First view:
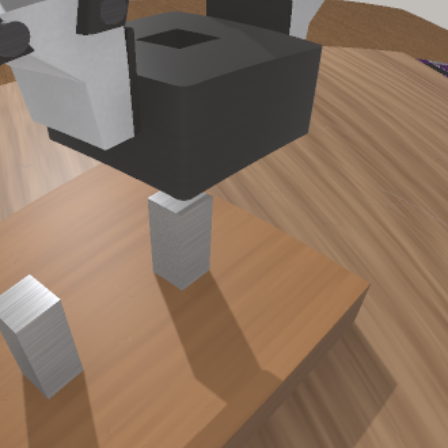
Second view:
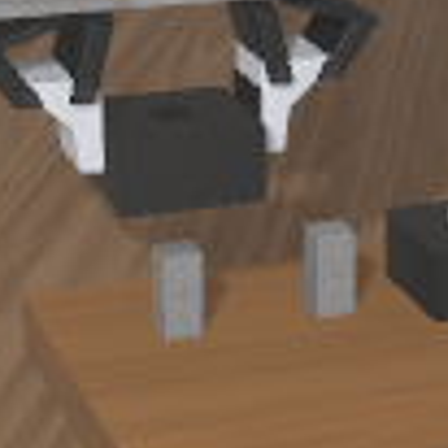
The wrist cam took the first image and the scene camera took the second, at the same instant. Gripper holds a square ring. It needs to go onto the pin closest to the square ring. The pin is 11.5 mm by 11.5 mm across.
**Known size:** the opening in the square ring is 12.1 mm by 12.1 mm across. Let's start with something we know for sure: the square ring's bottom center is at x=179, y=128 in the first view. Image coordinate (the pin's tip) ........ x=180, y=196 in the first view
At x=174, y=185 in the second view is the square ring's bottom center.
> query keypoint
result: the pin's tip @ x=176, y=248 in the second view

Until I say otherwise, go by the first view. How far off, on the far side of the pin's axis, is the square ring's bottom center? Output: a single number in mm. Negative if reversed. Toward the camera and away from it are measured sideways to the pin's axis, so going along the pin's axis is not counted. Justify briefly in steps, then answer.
The first view: bottom at x=179, y=128, pin at x=180, y=196
The second view: bottom at x=174, y=185, pin at x=176, y=248
Let g be the gap along the axis, d the offset away from the first view's camera, and s the offset to the right in the first view
s ≈ 0.0 mm
In the first view it looks 15.9 mm out along the axis: 0.82 g + 0.57 d = 15.9
In the second view it looks 18.0 mm out along the axis: 0.93 g - 0.31 d + 0.18 s = 18.0
Solving: g = 19.4 mm, d = 0.0 mm
Answer: 0.0
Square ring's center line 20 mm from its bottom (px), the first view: x=178, y=45
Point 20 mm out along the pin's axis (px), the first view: x=179, y=126
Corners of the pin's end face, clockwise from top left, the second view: x=151, y=244, x=189, y=239, x=201, y=252, x=162, y=257
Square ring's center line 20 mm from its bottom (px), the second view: x=172, y=118
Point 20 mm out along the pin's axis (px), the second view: x=174, y=183
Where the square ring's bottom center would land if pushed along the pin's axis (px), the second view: x=176, y=248
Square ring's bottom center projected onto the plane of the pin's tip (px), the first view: x=180, y=196
